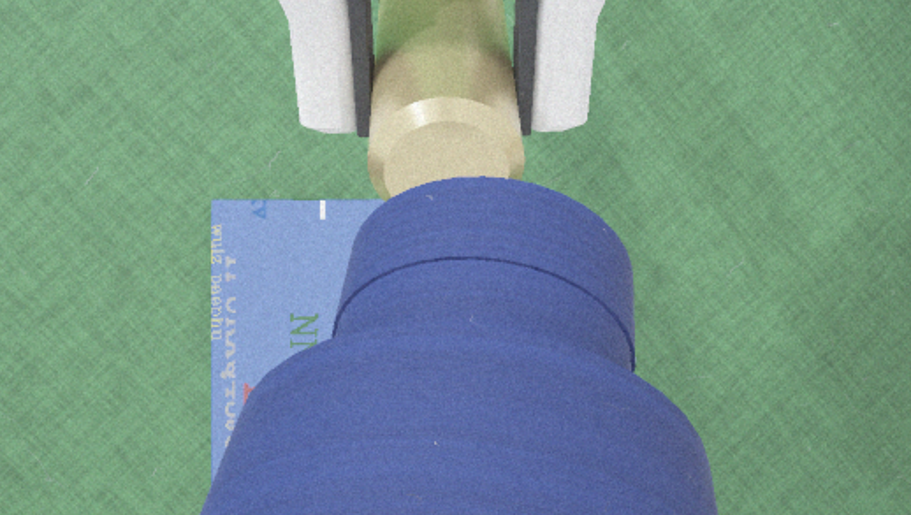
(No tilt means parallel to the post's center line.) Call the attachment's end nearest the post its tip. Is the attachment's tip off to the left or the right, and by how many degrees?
The right, 8°
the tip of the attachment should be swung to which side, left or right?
left
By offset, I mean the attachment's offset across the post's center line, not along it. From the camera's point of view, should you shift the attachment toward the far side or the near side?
The far side
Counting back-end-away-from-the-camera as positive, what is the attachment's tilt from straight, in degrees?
8 degrees
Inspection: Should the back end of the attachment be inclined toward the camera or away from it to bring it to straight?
The back end should be inclined 8° toward the camera.
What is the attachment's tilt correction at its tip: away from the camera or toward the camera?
The tip needs 8° away from the camera.
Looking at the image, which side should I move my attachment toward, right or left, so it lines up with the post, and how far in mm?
Left, 4.1 mm
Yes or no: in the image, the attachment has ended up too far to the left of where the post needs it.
No
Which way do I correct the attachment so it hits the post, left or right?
left
